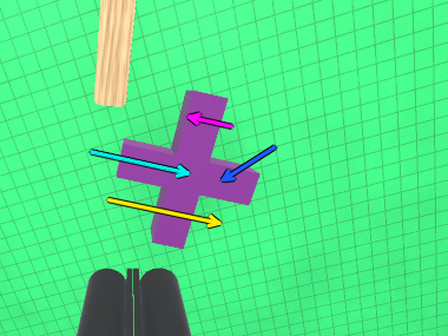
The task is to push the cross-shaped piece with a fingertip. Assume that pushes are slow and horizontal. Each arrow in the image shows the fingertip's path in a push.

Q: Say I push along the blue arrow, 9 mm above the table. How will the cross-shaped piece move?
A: It slides, and turns clockwise by about 25° (seen from above).

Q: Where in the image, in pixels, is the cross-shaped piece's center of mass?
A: (184, 170)

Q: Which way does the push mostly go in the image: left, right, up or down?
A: left

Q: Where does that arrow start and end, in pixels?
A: From (274, 147) to (223, 179)
